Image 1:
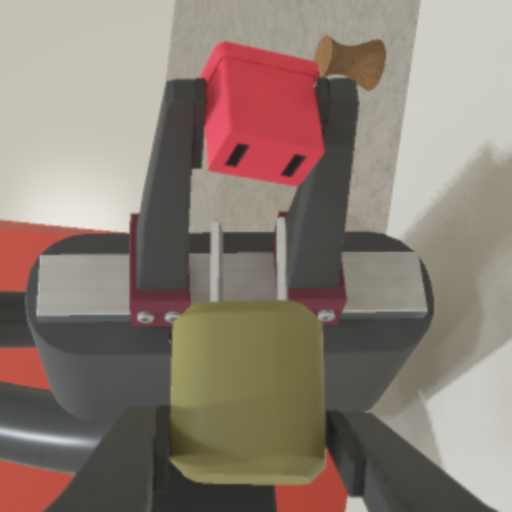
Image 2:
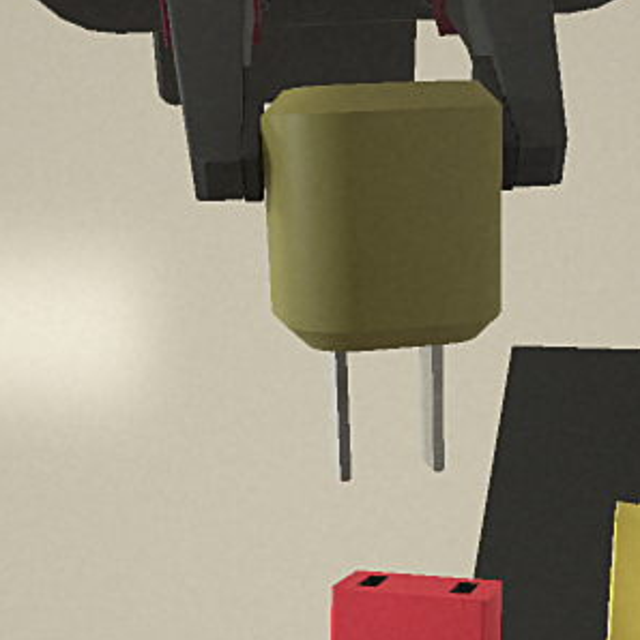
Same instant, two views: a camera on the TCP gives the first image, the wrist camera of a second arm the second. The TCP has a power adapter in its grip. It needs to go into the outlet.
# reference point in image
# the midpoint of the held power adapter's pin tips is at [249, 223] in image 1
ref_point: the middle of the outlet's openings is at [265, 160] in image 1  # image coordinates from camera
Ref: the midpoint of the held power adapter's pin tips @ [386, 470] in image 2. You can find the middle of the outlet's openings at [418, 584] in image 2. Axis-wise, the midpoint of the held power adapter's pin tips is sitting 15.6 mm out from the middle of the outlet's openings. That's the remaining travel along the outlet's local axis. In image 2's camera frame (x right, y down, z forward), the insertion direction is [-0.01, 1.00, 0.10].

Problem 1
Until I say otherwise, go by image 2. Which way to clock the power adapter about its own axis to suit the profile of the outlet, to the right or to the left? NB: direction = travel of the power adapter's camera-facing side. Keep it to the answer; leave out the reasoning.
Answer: left
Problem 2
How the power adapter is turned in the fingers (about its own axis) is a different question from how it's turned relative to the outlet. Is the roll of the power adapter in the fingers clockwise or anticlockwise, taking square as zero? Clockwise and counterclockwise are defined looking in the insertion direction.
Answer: anticlockwise
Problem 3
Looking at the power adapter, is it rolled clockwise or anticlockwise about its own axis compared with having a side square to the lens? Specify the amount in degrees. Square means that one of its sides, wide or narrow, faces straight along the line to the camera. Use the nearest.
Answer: anticlockwise, 14 deg
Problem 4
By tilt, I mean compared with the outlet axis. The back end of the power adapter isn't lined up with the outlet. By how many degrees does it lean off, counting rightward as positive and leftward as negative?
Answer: -2°
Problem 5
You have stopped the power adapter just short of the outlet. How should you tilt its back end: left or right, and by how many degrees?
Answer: Right, 2°
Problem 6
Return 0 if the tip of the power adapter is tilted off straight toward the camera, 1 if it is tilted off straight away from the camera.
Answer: 1
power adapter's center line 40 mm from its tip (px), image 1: [249, 427]
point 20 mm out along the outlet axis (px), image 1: [274, 242]
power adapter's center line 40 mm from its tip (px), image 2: [378, 165]
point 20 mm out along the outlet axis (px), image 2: [421, 438]
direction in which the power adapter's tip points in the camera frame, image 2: [0.04, 0.95, 0.30]
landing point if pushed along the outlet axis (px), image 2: [384, 583]
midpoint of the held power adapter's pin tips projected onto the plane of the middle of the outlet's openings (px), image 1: [243, 160]
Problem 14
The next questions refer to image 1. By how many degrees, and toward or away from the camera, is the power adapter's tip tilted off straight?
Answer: 11 degrees, toward the camera.
